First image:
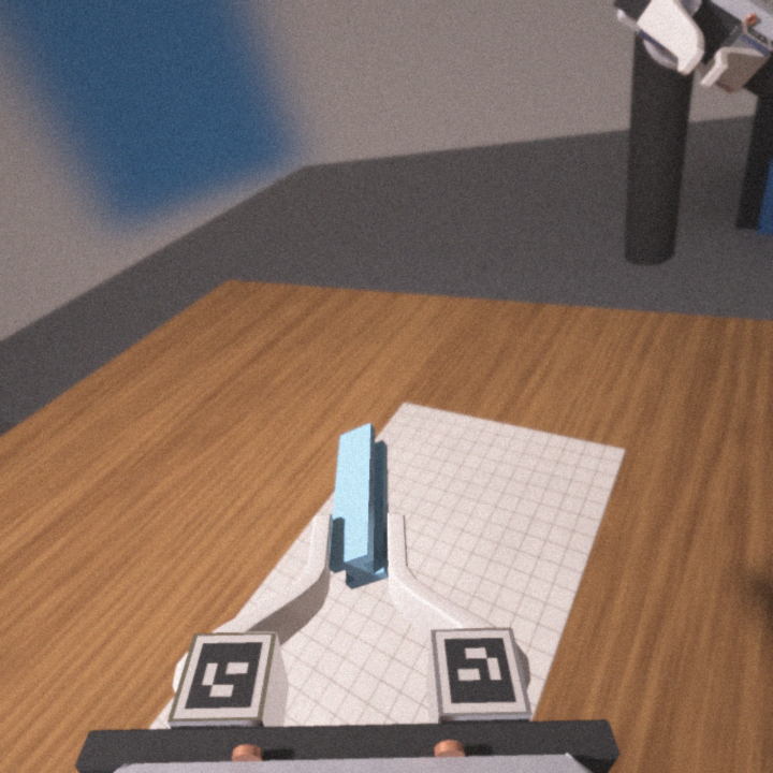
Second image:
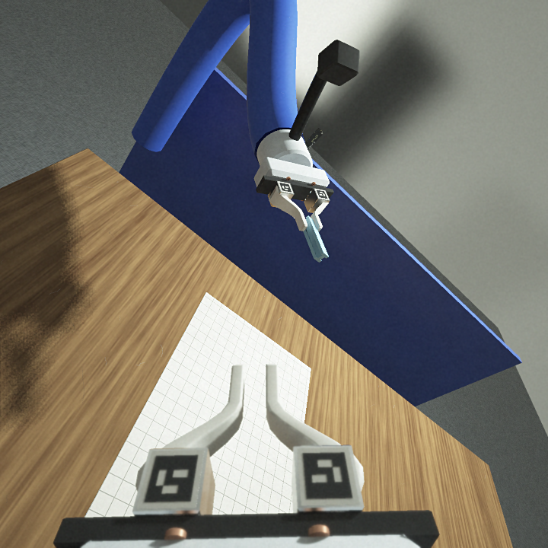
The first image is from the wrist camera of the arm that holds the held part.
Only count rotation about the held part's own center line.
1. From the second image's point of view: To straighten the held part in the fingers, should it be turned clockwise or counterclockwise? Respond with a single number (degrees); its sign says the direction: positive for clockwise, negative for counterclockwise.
-29
